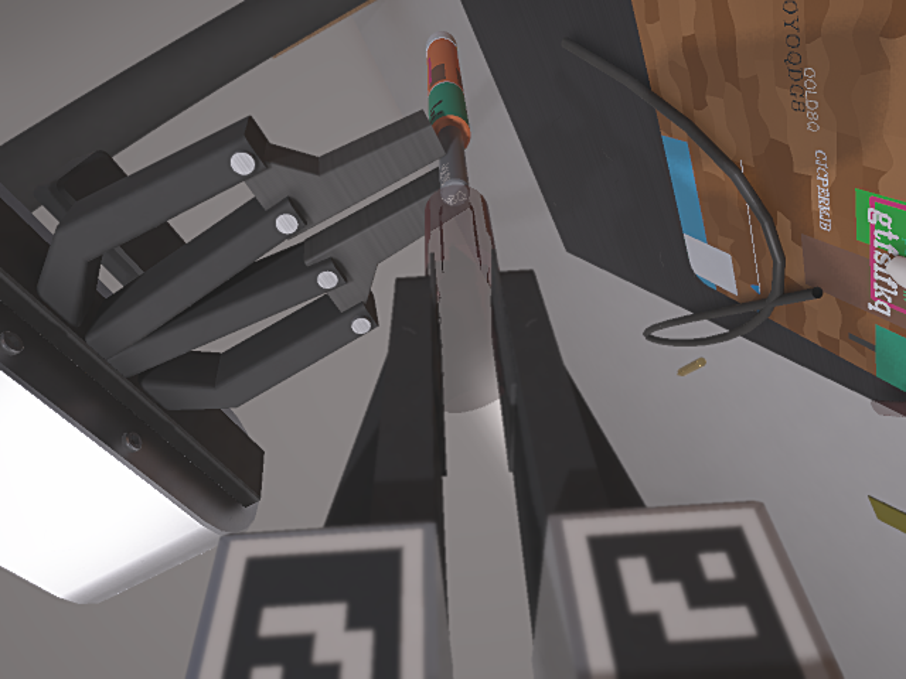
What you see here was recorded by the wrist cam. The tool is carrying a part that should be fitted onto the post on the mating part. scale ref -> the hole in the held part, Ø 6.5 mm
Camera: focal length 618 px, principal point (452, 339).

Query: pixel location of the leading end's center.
(456, 213)
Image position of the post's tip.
(455, 193)
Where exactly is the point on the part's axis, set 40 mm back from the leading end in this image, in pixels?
(469, 355)
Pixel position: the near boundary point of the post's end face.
(454, 181)
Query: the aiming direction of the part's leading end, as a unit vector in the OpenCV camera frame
[-0.04, -0.64, 0.77]
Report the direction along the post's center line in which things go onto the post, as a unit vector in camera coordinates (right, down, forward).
[-0.04, -0.64, 0.77]
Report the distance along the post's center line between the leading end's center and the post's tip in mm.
12 mm
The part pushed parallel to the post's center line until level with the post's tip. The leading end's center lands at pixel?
(453, 184)
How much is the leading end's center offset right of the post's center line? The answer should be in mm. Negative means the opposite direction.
0
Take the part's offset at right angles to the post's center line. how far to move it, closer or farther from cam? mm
farther, 2 mm
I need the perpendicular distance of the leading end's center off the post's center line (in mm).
2 mm
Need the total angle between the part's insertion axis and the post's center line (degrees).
0°
